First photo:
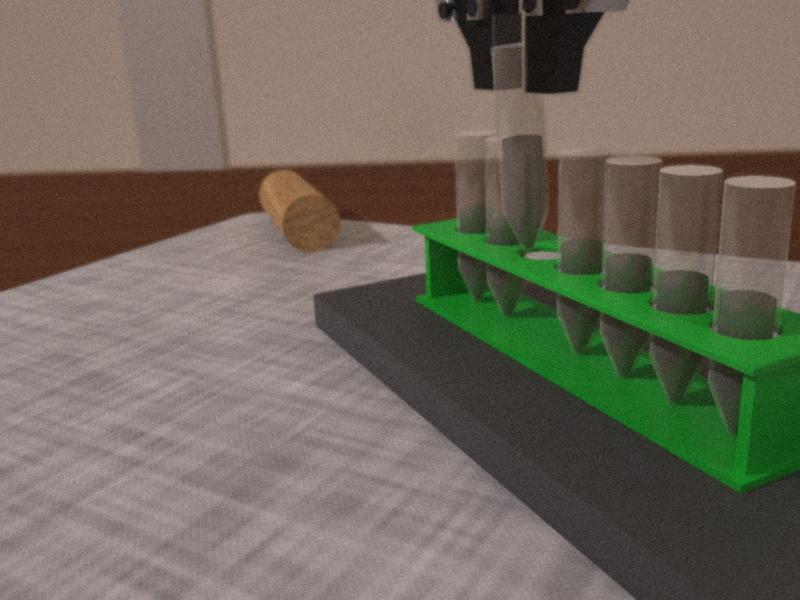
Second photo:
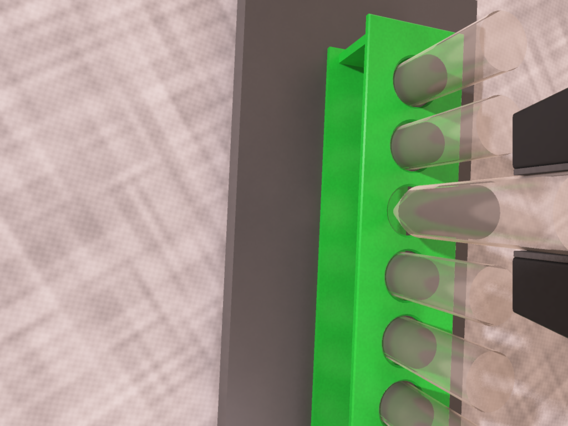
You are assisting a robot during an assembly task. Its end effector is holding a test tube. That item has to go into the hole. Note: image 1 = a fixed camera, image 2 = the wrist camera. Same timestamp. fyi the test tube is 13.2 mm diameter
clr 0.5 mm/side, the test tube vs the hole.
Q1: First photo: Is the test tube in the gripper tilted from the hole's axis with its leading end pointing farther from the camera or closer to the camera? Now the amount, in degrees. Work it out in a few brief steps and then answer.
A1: If it were straight, the test tube would be seen about 75° from end-on
It's seen about 71° from end-on
Its rear end leans 75 - 71 = 4° closer to the camera, so its leading end points farther from the camera
So: farther, 4°
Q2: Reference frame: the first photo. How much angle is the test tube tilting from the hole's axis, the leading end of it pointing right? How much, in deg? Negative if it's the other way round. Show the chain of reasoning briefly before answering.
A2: Leading end at [528, 248]
50 mm back along its center line: [517, 74]
If it were straight, that would be at [528, 72]
The difference has a component of 11.0 px left
At about 3.72 px/mm, that's 11.0 / 3.72 = 3.0 mm
Its rear end leans asin(3.0 / 50) = 3° that way, so its leading end points right
So: 3
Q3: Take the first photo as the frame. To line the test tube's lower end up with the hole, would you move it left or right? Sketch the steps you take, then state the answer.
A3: Leading end at [528, 248], hole at [542, 252]
Gap along the axis ≈ 2.0 mm
Pushed straight in, it lands at [528, 255]
Its miss has a component of 13.8 px left
Scale that way ≈ 3.43 px/mm
Offset = 13.8 / 3.43 = 4.0 mm
So: right
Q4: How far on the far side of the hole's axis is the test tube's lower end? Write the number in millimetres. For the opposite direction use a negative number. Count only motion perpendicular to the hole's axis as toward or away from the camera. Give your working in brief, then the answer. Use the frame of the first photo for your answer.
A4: The first photo: leading end at [528, 248], hole at [542, 252]
The second photo: leading end at [398, 211], hole at [410, 210]
Let g be the gap along the axis, d the offset away from the first photo's camera, and s the offset to the right in the first photo
s ≈ -4.0 mm
In the first photo it looks 1.0 mm out along the axis: 0.96 g + 0.27 d = 1.0
In the second photo it looks 0.1 mm across the axis (down is positive): -0.78 d + 0.63 s = 0.1
Solving: g = 2.0 mm, d = -3.4 mm
So: -3.4
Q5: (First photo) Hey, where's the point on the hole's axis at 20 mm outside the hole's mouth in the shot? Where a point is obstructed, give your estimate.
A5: [542, 185]
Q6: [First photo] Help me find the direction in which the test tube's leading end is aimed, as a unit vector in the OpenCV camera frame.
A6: [0.12, 0.92, 0.36]
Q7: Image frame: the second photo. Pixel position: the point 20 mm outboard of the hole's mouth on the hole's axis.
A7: [459, 210]
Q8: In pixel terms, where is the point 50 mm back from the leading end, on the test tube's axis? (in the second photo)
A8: [547, 212]
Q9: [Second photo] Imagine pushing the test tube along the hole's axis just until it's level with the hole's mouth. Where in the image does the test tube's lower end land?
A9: [394, 211]
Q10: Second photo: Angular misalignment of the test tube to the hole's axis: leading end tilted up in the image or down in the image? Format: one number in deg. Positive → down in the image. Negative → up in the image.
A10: 0
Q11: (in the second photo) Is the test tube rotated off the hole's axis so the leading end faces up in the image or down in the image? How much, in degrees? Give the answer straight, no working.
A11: 0°
